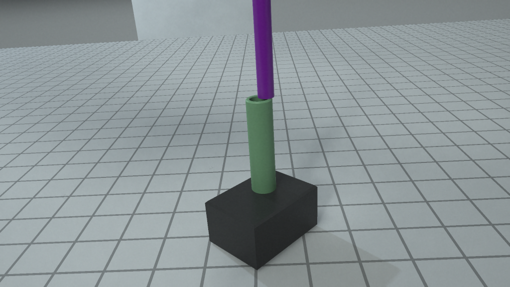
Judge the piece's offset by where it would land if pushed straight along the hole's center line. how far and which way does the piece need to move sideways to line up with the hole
3 mm left
